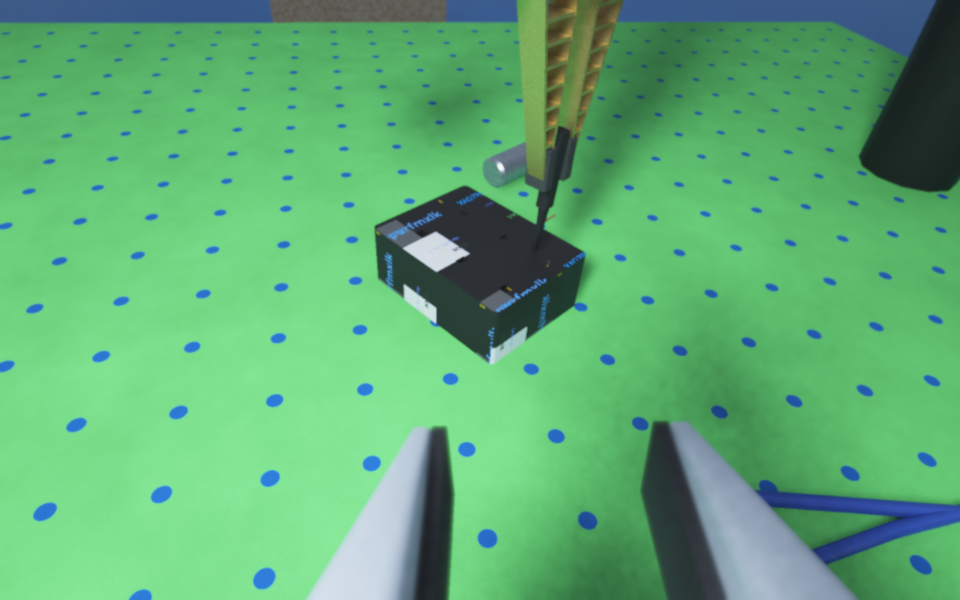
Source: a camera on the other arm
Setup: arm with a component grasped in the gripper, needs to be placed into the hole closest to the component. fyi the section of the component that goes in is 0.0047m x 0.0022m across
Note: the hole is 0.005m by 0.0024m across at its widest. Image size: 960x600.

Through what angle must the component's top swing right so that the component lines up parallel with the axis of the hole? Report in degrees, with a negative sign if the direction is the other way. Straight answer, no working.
-3.2
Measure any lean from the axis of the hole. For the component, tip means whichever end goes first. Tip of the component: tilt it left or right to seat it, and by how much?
Right by 3.2°
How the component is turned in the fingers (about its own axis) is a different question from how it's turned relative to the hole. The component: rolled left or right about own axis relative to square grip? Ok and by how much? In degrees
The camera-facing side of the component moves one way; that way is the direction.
Unclear from this view: somewhere between 27.0° left and 15.0° right. A closer look or another angle would help.
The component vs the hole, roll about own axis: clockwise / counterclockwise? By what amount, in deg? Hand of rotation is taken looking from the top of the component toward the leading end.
Hard to tell from this view: probably between 7.0° clockwise and 35.0° counterclockwise. A closer look or another angle would help.
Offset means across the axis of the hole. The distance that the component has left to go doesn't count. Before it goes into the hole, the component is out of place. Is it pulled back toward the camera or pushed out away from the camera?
Pushed out
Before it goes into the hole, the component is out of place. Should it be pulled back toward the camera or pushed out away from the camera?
Pulled back
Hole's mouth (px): [546, 263]
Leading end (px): [534, 250]
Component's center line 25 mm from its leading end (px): [543, 208]
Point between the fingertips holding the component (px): [547, 180]
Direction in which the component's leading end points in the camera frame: [-0.12, 0.75, 0.65]
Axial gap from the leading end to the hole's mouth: 2 mm
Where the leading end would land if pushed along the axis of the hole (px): [534, 254]
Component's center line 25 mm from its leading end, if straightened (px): [540, 208]
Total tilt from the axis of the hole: 3.2°
